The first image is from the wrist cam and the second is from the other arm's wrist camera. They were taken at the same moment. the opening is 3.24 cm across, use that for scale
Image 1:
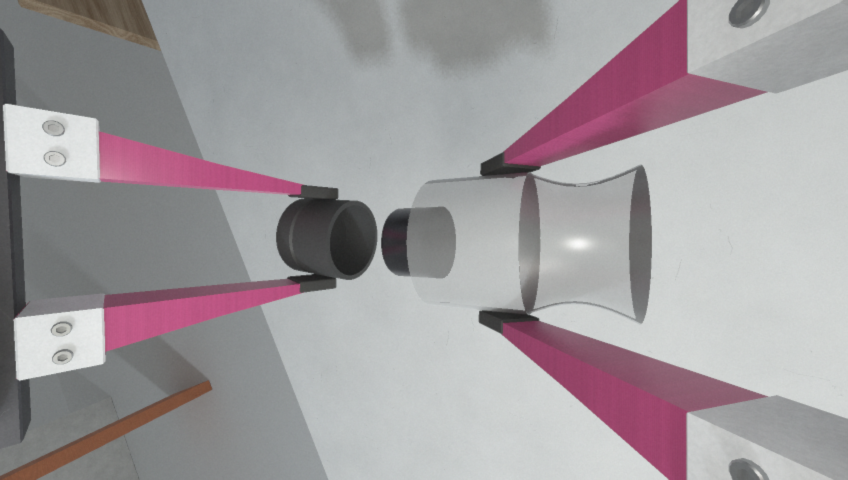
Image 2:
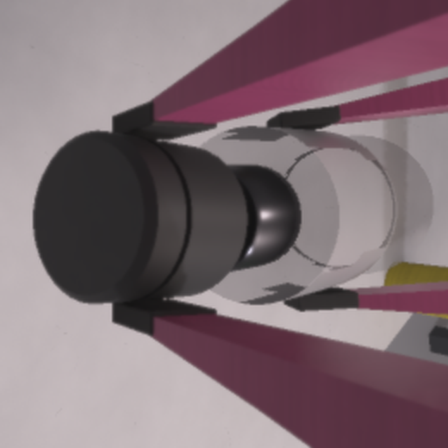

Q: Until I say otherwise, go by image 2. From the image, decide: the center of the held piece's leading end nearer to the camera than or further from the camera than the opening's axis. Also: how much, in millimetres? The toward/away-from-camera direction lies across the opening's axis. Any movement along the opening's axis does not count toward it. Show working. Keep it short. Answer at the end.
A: Image 2: tip at [207, 219], opening at [176, 221]
Image 1: tip at [398, 242], opening at [354, 240]
Let g be the gap along the axis, d the offset away from image 2's camera, and s the offset downward in image 2
s ≈ -0.7 mm
In image 2 it looks 8.0 mm out along the axis: 0.6 g - 0.8 d = 8.0
In image 1 it looks 19.3 mm out along the axis: 0.79 g + 0.61 d + 0.1 s = 19.3
Solving: g = 20.4 mm, d = 5.3 mm
Final answer: 5.3 mm further
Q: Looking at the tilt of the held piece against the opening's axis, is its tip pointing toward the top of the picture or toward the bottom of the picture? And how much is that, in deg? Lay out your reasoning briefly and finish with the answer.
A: Tip at [207, 219]
50 mm back along its center line: [296, 210]
If it were straight, that would be at [298, 224]
The difference has a component of 13.4 px toward the top of the picture
At about 3.08 px/mm, that's 13.4 / 3.08 = 4.4 mm
Its back end leans asin(4.4 / 50) = 5° that way, so its tip points toward the bottom of the picture
Final answer: 5° down
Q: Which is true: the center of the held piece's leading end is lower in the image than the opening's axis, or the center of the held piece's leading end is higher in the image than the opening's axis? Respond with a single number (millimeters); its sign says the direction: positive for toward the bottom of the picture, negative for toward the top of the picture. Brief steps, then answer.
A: Tip at [207, 219], opening at [176, 221]
Gap along the axis ≈ 20.5 mm
Pushed straight in, it lands at [159, 217]
Its miss has a component of 2.7 px toward the top of the picture
Scale that way ≈ 4.05 px/mm
Offset = 2.7 / 4.05 = 0.7 mm
Final answer: -0.7
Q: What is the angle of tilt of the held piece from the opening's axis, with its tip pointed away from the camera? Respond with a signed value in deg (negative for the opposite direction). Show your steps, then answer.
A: Tip at [207, 219]
50 mm back along its center line: [296, 210]
If it were straight, that would be at [298, 224]
The difference has a component of 2.0 px further from the camera
At about 3.09 px/mm, that's 2.0 / 3.09 = 0.6 mm
Its back end leans asin(0.6 / 50) = 1° that way, so its tip points nearer to the camera
Final answer: -1
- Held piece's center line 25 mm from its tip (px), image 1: [450, 242]
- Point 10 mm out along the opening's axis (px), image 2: [201, 222]
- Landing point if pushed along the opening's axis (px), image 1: [361, 238]
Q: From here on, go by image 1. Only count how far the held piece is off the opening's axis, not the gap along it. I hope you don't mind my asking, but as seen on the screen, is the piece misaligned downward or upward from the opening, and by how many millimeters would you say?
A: Upward, 1.5 mm
